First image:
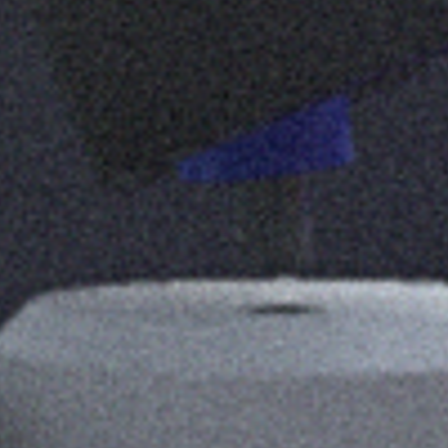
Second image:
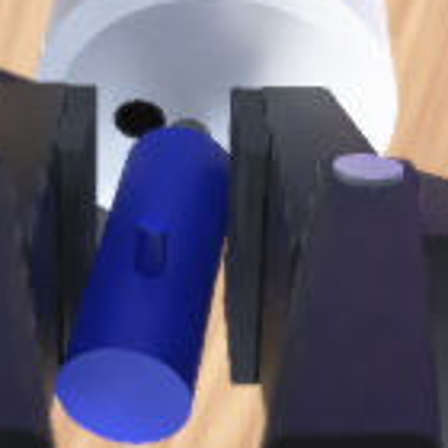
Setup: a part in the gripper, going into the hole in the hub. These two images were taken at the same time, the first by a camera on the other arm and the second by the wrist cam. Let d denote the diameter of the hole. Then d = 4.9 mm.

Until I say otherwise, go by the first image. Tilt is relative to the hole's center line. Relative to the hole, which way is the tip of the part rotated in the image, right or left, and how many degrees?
Right, 6 degrees

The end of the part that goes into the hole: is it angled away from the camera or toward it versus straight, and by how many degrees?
Away from the camera, 6°

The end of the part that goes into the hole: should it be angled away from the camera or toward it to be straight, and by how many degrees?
Toward the camera, 6°

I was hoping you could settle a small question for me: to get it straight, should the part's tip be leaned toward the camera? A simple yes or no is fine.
Yes

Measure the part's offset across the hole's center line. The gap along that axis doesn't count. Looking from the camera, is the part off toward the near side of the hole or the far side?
Far side

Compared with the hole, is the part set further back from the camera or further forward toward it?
Further back

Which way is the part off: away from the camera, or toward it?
away
